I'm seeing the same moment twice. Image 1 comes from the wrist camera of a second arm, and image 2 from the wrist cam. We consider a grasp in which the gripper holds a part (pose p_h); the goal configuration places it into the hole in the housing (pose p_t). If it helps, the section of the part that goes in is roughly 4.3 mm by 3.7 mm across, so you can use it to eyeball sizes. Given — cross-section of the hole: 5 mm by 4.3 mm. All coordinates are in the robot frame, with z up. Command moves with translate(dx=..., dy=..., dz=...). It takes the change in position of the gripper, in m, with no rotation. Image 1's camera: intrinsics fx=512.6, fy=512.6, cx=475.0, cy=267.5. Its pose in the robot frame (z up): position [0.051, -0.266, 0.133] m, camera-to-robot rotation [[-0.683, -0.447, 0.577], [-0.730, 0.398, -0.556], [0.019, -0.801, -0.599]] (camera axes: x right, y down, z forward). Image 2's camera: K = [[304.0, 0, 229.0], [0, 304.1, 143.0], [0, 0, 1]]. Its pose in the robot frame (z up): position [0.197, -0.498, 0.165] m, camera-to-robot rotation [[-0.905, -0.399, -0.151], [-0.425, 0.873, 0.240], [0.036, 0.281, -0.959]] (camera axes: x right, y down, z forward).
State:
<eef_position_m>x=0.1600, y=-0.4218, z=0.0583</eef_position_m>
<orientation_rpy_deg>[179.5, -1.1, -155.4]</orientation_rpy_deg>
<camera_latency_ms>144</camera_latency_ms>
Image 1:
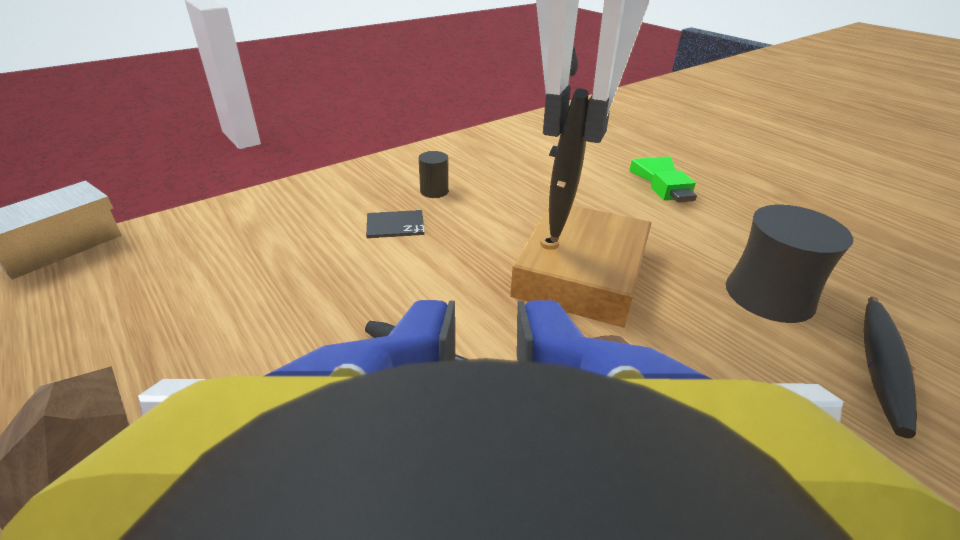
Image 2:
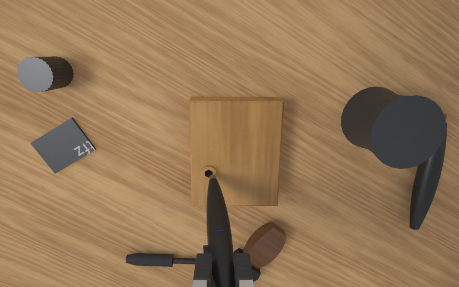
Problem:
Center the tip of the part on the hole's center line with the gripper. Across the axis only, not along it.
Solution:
translate(dx=0.0025, dy=0.0000, dz=0.0000)
